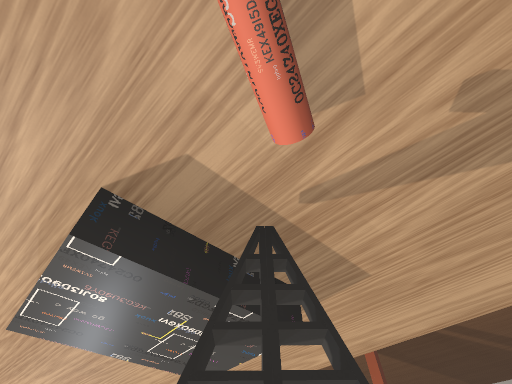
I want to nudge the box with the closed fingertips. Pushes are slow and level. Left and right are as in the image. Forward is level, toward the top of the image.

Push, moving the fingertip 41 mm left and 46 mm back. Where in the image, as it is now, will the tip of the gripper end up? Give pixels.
[190, 288]

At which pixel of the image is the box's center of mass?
[164, 307]

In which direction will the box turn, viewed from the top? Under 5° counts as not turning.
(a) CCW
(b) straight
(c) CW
b
